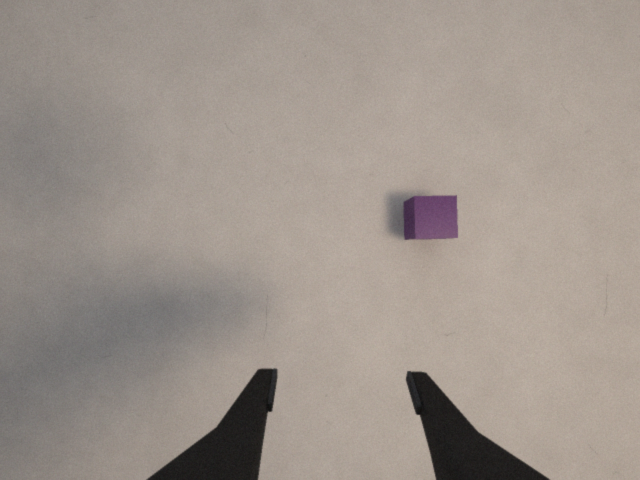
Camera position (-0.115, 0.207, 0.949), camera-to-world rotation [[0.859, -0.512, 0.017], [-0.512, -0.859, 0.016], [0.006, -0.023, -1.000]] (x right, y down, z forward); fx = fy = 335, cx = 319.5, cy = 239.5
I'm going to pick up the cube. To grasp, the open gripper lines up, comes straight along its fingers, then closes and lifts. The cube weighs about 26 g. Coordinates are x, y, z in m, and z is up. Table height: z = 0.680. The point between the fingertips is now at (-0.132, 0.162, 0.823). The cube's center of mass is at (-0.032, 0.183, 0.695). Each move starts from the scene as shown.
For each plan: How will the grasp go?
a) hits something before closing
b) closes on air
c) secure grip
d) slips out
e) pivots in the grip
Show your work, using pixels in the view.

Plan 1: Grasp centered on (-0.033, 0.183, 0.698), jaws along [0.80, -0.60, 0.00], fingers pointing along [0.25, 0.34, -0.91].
Open fingertips: (396, 215) and (460, 222)
Their height above the table: 0.018 m
Way in: clear.
The fingers overlap it by 0.015 m from their tips.
Width at the pads: 0.031 m
Once gripped, the pads press on it about 5° from head-on.
Weight: about 26 g
Center of mass: (429, 218)
The pads can hold that.
Answer: c

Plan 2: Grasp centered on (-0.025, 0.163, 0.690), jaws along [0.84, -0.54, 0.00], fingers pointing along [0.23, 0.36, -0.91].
Open fingertips: (416, 235) and (477, 238)
Their height above the table: 0.010 m
Way in: a finger hits the cube at (411, 238).
Answer: a

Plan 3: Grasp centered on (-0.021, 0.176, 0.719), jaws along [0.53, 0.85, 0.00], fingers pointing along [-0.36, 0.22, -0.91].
Open fingertips: (457, 251) and (458, 181)
Their height above the table: 0.039 m
Way in: clear.
Between the pads: nothing. They close 0.009 m short of it.
Answer: b

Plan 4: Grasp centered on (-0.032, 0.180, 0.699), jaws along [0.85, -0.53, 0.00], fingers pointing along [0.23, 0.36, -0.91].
Open fingertips: (400, 220) and (464, 222)
Their height above the table: 0.019 m
Way in: clear.
The fingers overlap it by 0.014 m from their tips.
Width at the pads: 0.030 m
Once gripped, the pads press on it head-on.
Weight: about 26 g
Center of mass: (429, 218)
The pads can hold that.
Answer: c

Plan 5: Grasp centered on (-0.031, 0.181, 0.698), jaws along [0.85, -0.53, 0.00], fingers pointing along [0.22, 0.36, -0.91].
Open fingertips: (400, 219) and (463, 221)
Their height above the table: 0.018 m
Way in: clear.
The fingers overlap it by 0.015 m from their tips.
Width at the pads: 0.030 m
Once gripped, the pads press on it head-on.
Weight: about 26 g
Center of mass: (429, 218)
The pads can hold that.
Answer: c
